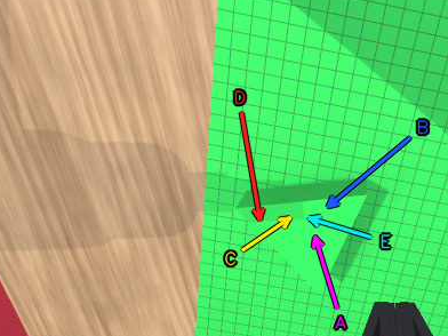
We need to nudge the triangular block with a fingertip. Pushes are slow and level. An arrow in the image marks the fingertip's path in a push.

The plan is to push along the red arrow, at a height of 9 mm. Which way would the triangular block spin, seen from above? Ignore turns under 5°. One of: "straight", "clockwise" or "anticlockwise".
anticlockwise

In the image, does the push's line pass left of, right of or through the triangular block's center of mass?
Left of it

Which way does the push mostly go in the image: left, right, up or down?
down

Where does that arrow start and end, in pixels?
From (241, 113) to (259, 219)
